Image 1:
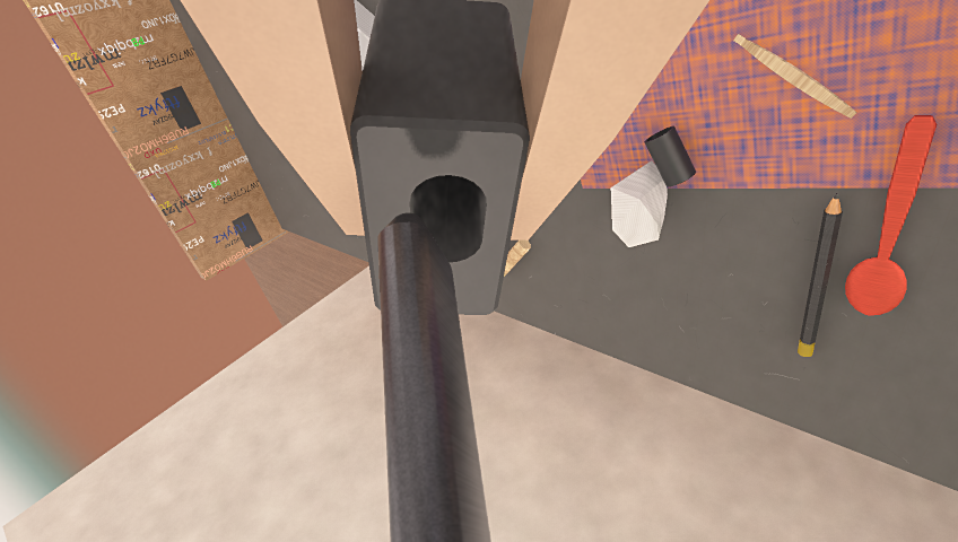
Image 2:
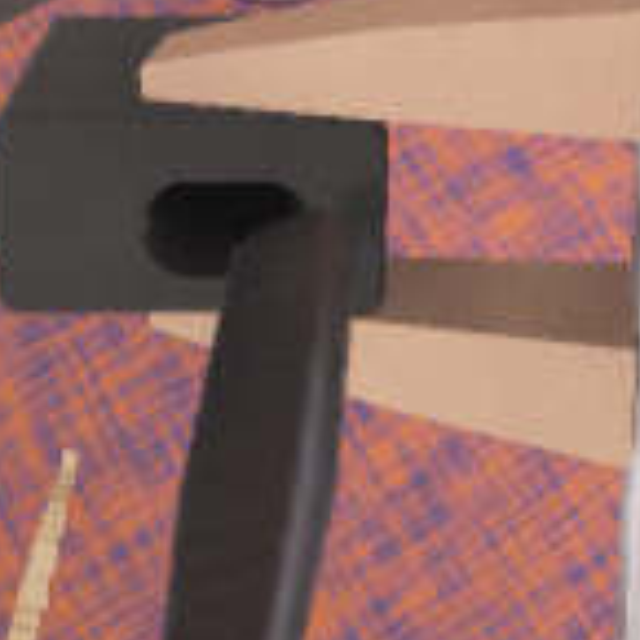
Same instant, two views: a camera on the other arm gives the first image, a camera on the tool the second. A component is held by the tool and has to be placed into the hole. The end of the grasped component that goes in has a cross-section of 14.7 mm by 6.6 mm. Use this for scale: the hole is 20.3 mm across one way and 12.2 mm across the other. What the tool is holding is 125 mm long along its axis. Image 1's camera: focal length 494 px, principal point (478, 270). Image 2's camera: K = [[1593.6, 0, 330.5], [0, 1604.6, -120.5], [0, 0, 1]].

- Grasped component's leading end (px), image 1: (414, 233)
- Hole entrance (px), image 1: (447, 223)
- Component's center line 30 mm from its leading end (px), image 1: (436, 456)
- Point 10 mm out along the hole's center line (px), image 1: (447, 269)
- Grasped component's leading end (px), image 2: (298, 231)
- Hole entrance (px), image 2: (226, 229)
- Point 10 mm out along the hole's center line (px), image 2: (221, 268)
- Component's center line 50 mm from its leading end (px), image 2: (245, 562)
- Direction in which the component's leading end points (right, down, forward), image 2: [0.07, -0.33, 0.94]
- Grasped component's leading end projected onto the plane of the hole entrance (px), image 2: (299, 192)
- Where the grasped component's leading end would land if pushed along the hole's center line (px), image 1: (418, 181)

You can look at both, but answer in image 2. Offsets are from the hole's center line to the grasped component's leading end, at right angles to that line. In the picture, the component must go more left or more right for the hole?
More left

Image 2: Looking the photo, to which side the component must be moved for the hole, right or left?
Left

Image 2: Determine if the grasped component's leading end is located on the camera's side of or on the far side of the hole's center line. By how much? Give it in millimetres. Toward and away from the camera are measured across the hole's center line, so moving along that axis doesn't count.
Camera's side, 5.6 mm

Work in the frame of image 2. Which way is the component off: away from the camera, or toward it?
toward

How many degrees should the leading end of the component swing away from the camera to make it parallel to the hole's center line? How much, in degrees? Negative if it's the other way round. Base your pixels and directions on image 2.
7

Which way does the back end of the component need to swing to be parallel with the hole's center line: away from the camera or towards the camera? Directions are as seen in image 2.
Towards

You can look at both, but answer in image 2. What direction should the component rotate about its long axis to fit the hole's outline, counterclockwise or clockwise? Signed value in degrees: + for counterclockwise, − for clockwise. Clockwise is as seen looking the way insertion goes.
-22

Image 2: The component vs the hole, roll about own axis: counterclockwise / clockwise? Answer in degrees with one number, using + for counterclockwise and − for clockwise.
22
